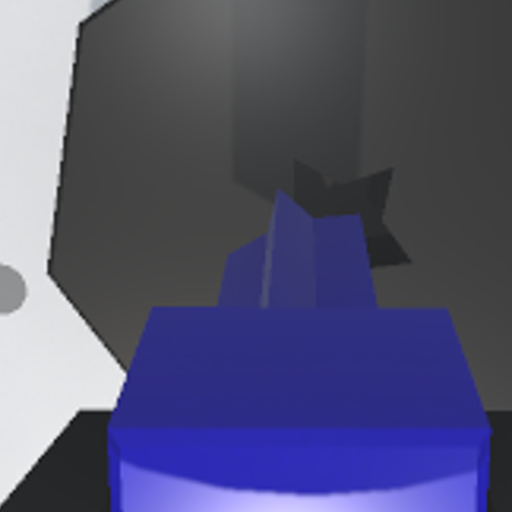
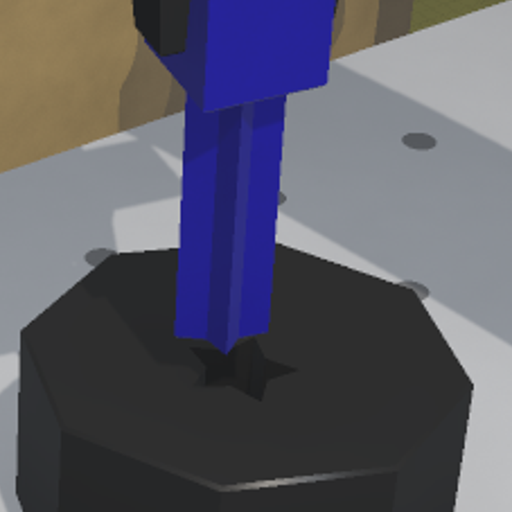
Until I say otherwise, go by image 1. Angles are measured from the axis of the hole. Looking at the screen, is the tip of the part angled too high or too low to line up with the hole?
Too high
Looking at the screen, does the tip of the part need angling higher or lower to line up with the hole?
Lower
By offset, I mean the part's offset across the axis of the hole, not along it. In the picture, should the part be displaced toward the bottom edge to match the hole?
No
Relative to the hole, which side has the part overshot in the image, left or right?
Left
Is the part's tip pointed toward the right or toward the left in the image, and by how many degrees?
Toward the right, 3.1°
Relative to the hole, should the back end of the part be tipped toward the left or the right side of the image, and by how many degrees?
Toward the right side, 3.1 degrees
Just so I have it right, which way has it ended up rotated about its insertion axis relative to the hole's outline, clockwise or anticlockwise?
Clockwise
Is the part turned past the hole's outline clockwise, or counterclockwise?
clockwise
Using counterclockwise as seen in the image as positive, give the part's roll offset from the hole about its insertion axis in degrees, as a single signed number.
-12.6
